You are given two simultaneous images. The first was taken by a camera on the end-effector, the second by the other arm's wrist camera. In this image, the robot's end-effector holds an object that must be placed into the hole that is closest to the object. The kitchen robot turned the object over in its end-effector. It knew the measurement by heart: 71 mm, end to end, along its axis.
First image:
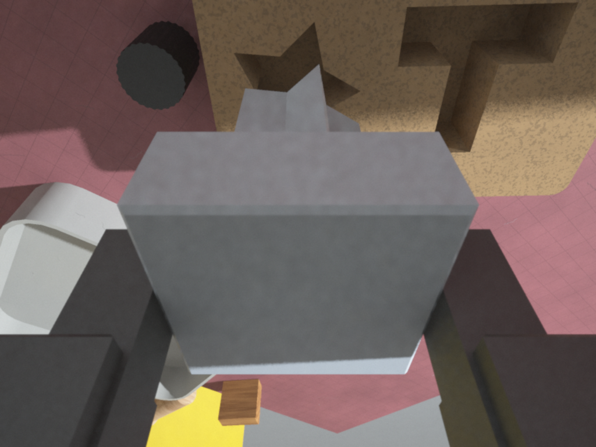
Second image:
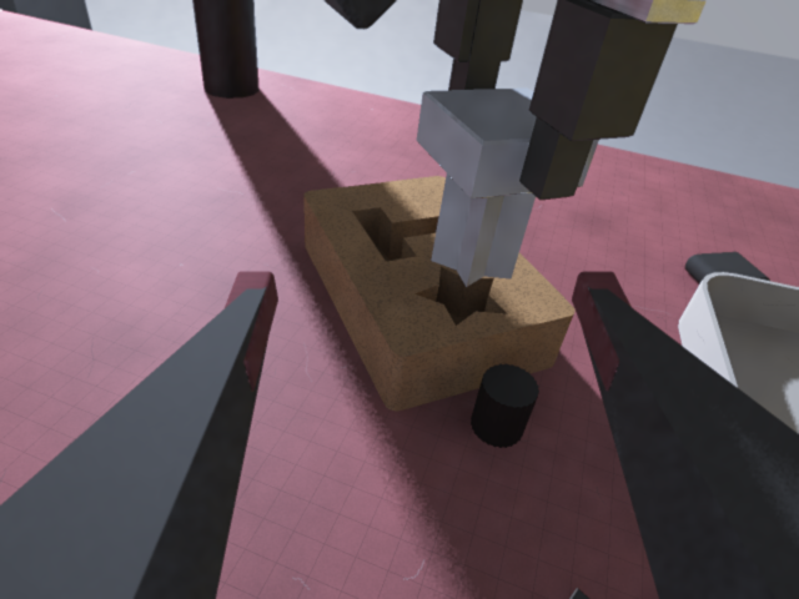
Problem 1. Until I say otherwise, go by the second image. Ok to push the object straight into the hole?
No. Move the object 3 mm toward the camera. Then guide it straight in.
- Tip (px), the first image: (298, 123)
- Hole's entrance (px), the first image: (293, 92)
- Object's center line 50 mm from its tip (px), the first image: (298, 232)
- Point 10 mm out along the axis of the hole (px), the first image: (293, 105)
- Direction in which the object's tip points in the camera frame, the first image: [0.00, -0.68, 0.73]
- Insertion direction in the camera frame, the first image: [0.00, -0.67, 0.74]
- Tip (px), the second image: (472, 262)
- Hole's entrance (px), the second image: (462, 294)
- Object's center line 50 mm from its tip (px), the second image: (496, 162)
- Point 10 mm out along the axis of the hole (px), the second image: (466, 278)
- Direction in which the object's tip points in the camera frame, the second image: [-0.11, 0.77, 0.63]
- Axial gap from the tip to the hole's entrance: 17 mm
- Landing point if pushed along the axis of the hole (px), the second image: (466, 291)
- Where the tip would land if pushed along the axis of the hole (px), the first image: (297, 100)

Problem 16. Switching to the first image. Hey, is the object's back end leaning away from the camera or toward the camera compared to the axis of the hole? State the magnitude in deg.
Away, 1 degree

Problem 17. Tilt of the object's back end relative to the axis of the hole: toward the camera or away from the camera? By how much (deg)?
Away, 1 degree

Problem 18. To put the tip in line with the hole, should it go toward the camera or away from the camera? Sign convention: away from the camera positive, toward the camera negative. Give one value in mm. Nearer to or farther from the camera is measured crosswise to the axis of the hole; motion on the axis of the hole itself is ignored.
-3

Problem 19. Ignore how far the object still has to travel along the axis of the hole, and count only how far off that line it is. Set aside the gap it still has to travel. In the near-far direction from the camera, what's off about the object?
It's too far from the camera.
